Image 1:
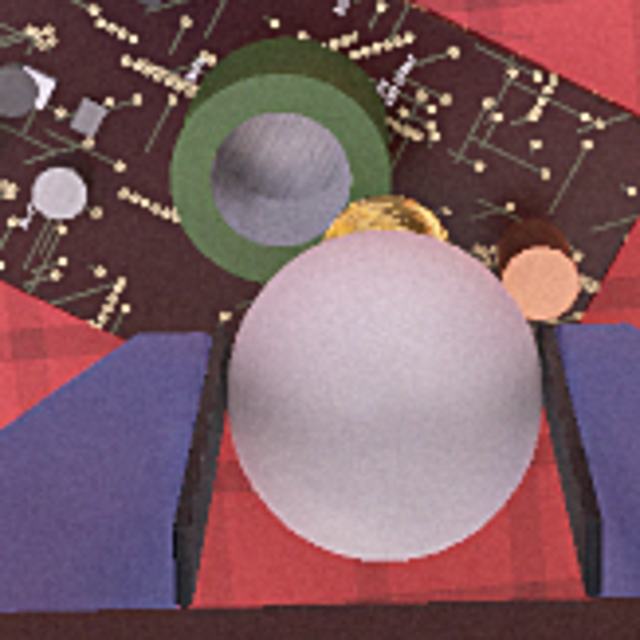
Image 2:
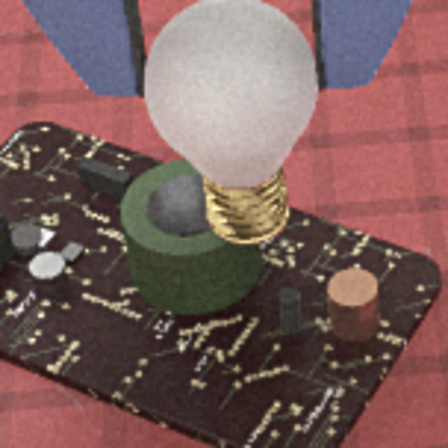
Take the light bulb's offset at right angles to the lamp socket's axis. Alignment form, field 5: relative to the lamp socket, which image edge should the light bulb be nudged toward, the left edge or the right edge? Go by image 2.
Left edge
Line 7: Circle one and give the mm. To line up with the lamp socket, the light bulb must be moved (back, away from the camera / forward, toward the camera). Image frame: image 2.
Back, away from the camera, 7.4 mm
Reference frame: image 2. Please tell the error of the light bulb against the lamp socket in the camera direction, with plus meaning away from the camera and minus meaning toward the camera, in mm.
-7.4 mm
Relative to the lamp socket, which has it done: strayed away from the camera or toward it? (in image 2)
toward
